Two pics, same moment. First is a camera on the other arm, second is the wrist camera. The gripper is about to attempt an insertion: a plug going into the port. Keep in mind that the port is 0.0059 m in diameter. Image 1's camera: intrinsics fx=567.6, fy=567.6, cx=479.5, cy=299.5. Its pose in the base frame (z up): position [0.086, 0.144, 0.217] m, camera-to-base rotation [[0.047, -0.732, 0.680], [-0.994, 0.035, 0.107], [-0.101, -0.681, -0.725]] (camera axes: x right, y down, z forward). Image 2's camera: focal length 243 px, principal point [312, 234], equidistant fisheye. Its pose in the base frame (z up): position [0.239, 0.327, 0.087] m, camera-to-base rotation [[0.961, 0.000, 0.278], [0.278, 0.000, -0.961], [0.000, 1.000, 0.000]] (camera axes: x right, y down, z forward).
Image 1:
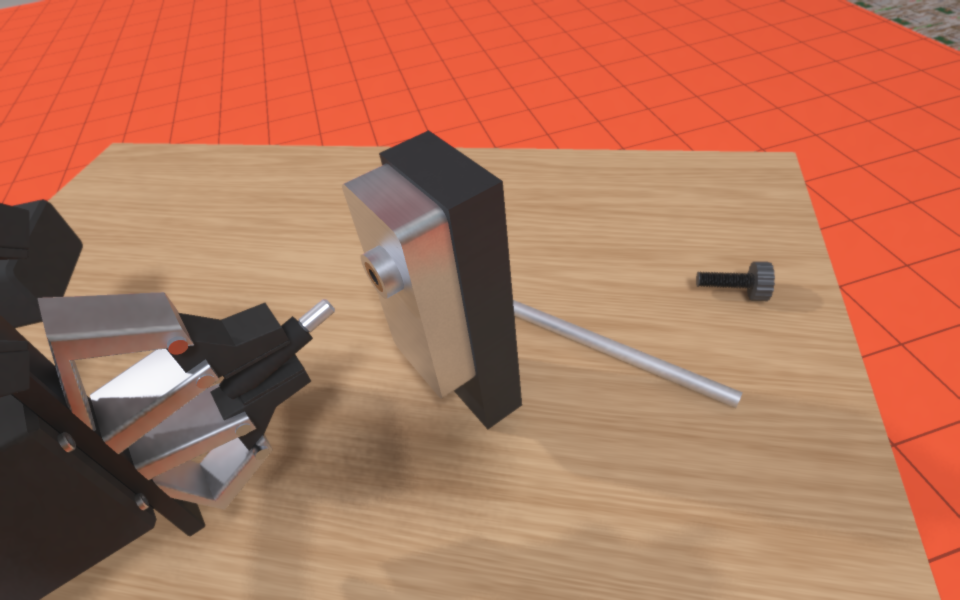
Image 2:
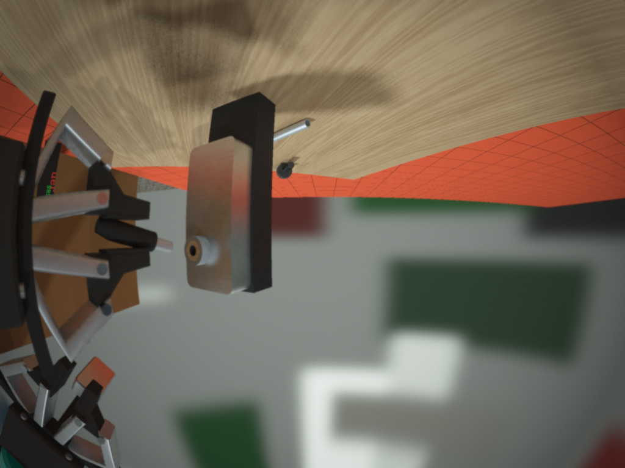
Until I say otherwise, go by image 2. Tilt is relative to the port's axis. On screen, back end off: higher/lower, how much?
Higher, 14.3°
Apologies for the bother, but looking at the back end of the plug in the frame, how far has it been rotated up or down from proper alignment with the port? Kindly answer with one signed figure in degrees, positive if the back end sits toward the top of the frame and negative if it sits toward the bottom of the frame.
+14.3°
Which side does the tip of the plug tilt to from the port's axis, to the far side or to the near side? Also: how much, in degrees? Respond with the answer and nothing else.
near side, 0.7°
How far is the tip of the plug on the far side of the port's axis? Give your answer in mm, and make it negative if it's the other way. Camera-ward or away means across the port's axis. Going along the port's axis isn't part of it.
-1.7
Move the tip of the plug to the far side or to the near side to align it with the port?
far side
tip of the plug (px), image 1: [330, 303]
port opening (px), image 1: [373, 276]
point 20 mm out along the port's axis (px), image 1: [316, 308]
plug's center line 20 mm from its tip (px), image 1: [279, 347]
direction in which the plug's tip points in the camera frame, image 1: [0.73, -0.66, 0.18]
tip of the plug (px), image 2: [171, 246]
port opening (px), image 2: [192, 250]
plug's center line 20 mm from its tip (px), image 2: [136, 237]
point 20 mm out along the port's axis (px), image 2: [162, 252]
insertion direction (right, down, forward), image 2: [0.39, 0.00, 0.92]
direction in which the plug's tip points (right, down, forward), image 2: [0.41, 0.24, 0.88]
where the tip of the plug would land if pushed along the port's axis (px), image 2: [194, 245]
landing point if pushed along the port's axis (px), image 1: [373, 280]
